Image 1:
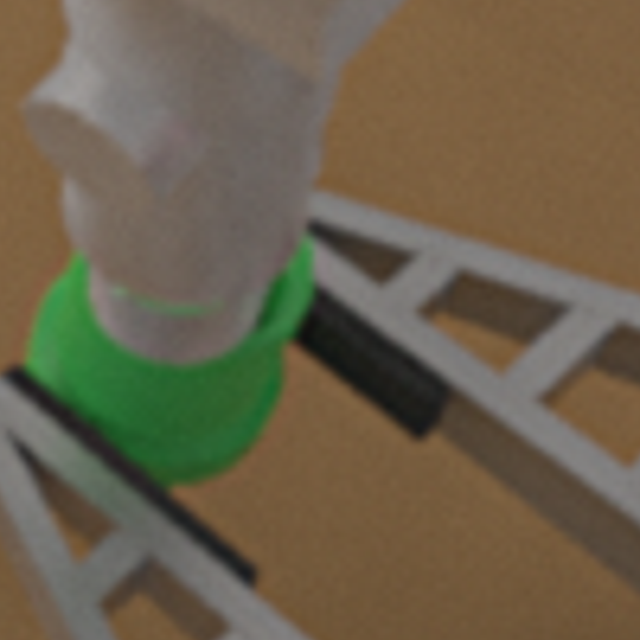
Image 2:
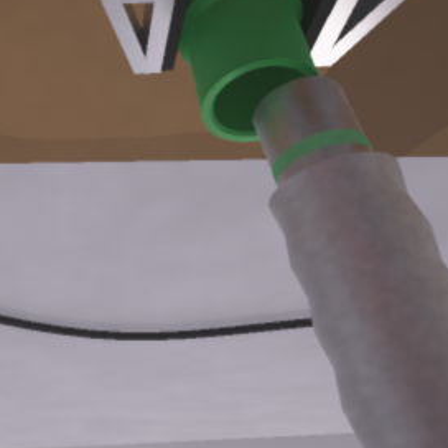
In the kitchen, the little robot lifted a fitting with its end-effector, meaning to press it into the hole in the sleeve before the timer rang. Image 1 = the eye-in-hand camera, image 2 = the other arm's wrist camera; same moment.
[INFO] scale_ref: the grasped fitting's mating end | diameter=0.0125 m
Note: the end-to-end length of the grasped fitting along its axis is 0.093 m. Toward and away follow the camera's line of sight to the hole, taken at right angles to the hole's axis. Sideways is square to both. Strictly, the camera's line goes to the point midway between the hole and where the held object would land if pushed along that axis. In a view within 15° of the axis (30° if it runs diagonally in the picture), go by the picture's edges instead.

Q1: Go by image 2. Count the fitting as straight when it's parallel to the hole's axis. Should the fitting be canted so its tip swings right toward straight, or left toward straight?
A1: Right
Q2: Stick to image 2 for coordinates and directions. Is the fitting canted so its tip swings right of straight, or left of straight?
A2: Left
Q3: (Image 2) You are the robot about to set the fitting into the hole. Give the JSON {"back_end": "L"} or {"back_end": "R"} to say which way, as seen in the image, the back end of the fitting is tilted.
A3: {"back_end": "R"}
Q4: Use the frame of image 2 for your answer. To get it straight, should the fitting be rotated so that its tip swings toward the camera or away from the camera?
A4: Away from the camera
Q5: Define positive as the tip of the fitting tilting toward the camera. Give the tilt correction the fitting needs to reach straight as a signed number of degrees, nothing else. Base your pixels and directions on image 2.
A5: -6.3
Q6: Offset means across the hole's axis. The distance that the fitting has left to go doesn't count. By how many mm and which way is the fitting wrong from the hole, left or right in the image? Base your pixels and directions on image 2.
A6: 4 mm right
